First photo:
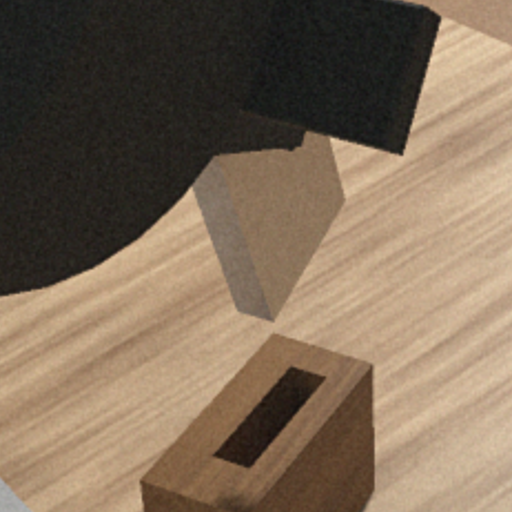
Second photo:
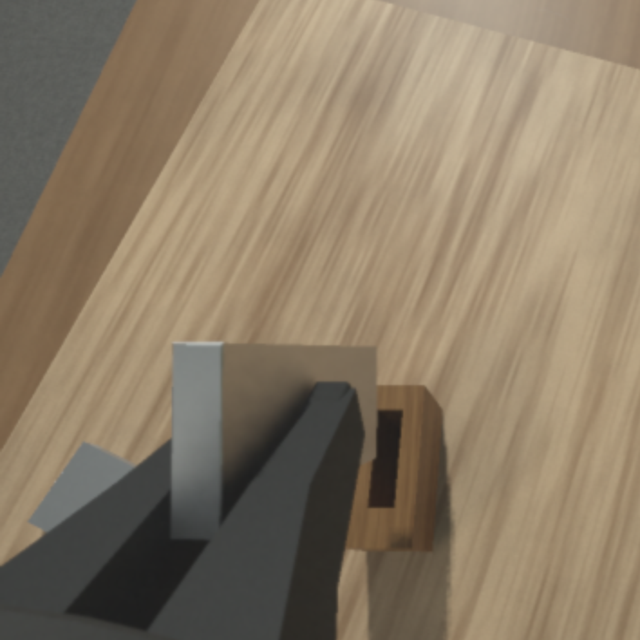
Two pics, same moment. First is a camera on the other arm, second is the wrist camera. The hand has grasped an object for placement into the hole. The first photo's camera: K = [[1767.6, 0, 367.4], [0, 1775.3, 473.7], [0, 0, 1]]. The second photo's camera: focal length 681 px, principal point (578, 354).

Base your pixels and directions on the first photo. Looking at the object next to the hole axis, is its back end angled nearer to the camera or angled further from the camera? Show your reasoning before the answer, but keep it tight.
If it were straight, the object would be seen about 56° from end-on
It's seen about 41° from end-on
Its back end leans 56 - 41 = 15° nearer to the camera, so its tip points further from the camera
Answer: nearer

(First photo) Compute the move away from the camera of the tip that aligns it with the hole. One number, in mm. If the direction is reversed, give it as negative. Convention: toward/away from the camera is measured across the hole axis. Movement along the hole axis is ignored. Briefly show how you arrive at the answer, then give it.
The first photo: tip at (292, 256), hole at (271, 415)
The second photo: tip at (362, 401), hole at (385, 457)
Let g be the gap along the axis, d the offset away from the first photo's camera, and s the offset to the right in the first photo
s ≈ 5.1 mm
In the first photo it looks 26.2 mm out along the axis: 0.77 g + 0.64 d - 0.01 s = 26.2
In the second photo it looks 12.3 mm out along the axis: 0.29 g + 0.85 d - 0.44 s = 12.3
Solving: g = 27.7 mm, d = 7.6 mm
Answer: -7.6

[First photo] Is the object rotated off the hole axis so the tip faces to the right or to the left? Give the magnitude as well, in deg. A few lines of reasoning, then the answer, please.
Tip at (292, 256)
20 mm back along its center line: (267, 174)
If it were straight, that would be at (287, 151)
The difference has a component of 21.5 px to the left
At about 6.33 px/mm, that's 21.5 / 6.33 = 3.4 mm
Its back end leans asin(3.4 / 20) = 10° that way, so its tip points to the right
Answer: right, 10 deg

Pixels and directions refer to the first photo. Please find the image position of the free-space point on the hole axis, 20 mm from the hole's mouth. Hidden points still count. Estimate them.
(265, 322)

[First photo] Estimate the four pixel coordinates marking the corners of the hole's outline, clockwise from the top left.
(291, 365), (327, 377), (249, 469), (211, 456)

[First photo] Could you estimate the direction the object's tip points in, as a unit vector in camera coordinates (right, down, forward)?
[0.16, 0.53, 0.83]

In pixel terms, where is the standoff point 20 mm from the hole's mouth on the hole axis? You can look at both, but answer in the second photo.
(365, 444)

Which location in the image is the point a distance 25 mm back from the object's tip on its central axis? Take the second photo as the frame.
(325, 410)

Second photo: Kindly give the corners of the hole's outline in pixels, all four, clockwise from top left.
(377, 409), (403, 409), (394, 508), (367, 507)

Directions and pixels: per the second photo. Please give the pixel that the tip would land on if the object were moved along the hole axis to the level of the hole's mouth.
(390, 425)

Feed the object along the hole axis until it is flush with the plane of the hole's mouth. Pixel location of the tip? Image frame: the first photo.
(298, 387)

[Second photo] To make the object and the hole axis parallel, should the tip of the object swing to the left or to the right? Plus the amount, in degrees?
left, 1 deg
